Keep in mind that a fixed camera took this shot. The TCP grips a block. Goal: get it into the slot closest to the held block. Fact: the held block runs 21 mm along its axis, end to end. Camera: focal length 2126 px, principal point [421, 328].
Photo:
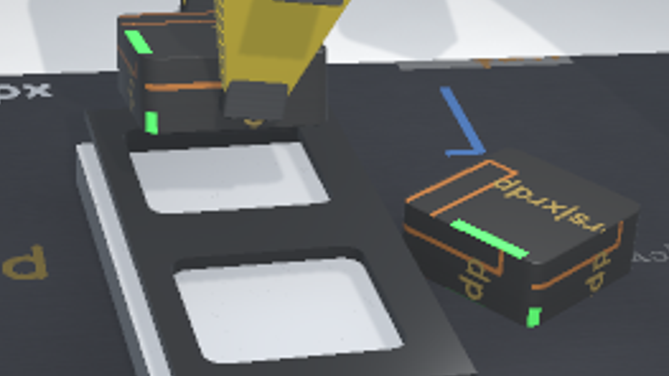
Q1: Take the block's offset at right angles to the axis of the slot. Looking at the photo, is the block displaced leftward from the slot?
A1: Yes

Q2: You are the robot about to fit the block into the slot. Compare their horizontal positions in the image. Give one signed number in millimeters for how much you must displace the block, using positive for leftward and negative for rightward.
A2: -2.3 mm

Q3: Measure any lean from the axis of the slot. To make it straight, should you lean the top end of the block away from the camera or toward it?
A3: toward

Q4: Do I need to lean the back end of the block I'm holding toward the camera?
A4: Yes.

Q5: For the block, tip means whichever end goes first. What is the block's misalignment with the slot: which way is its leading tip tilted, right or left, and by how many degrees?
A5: Right, 2 degrees

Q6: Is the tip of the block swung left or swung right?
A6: It's swung right.

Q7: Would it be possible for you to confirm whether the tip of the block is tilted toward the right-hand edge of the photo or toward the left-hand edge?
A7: It is tilted toward the right-hand edge.
